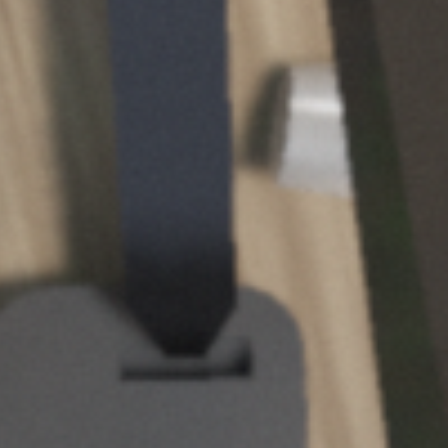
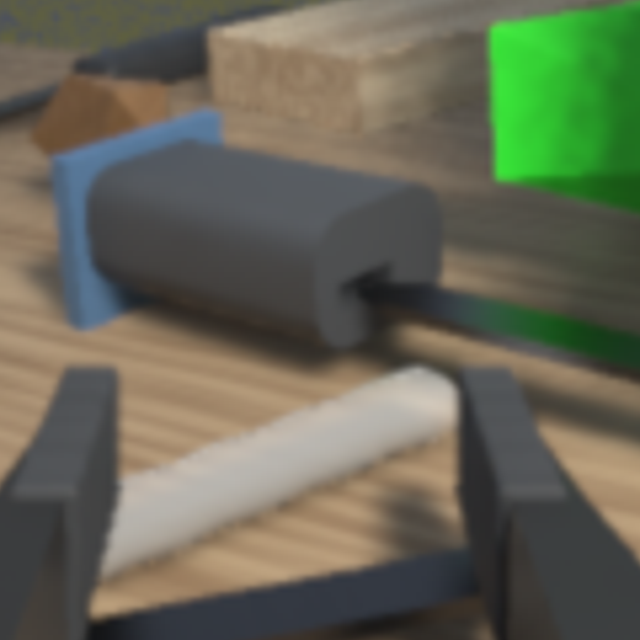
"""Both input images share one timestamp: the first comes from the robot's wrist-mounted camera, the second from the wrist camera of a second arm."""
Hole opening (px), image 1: (185, 358)
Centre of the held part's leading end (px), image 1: (185, 352)
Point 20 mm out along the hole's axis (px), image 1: (178, 213)
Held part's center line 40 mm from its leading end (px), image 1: (170, 49)
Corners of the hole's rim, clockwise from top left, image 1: (118, 339), (251, 335), (253, 378), (118, 381)
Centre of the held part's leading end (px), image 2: (366, 290)
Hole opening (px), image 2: (365, 286)
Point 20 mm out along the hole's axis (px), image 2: (472, 313)
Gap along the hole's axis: 0.2 mm
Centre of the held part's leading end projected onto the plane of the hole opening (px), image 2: (365, 289)
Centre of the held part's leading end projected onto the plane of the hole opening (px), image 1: (185, 353)
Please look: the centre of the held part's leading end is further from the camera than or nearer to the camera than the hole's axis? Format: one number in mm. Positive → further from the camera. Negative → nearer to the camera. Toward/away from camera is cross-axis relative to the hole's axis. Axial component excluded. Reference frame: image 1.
0.5
